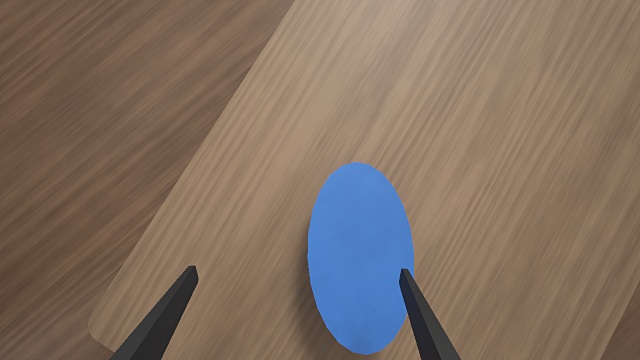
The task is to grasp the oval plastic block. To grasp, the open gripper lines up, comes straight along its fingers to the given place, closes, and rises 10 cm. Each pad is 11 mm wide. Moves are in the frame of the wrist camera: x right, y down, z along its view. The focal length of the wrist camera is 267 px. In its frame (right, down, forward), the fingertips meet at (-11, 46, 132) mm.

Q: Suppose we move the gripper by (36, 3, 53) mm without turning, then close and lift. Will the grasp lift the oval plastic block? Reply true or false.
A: true

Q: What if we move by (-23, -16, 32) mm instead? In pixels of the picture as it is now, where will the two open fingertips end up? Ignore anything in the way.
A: (183, 228) and (346, 230)

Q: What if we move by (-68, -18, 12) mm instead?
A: (81, 230) and (267, 233)
